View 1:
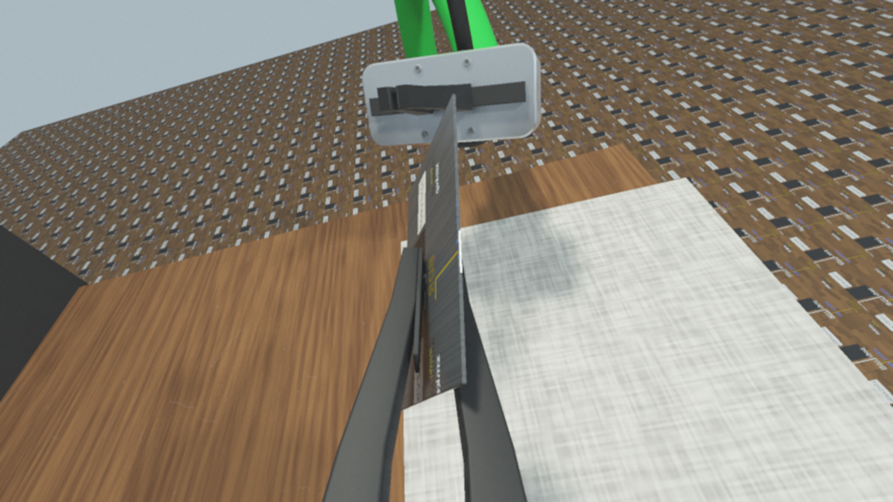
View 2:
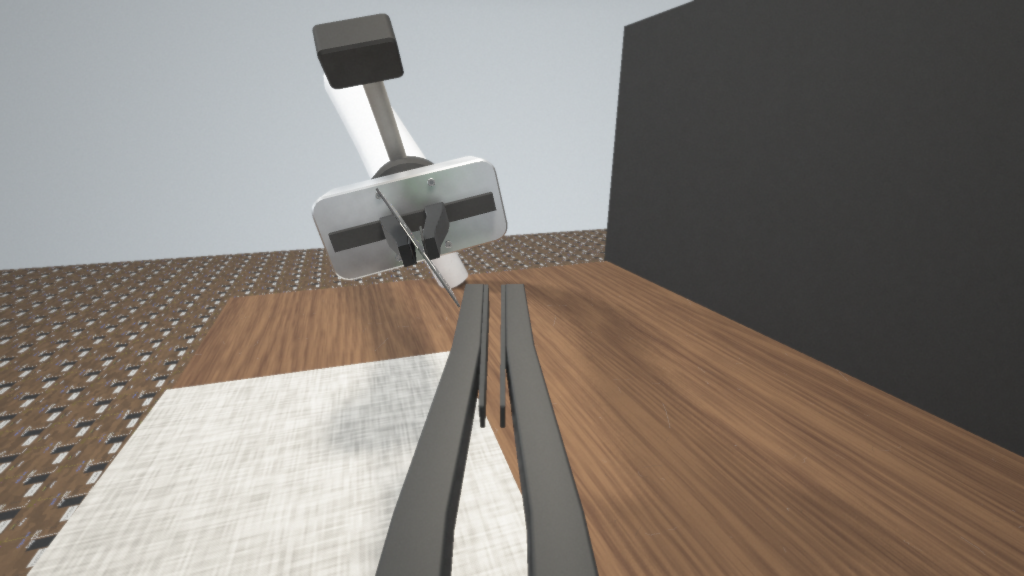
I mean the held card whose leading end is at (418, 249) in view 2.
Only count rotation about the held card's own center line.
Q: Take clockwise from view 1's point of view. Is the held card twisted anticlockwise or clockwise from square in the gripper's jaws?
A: clockwise
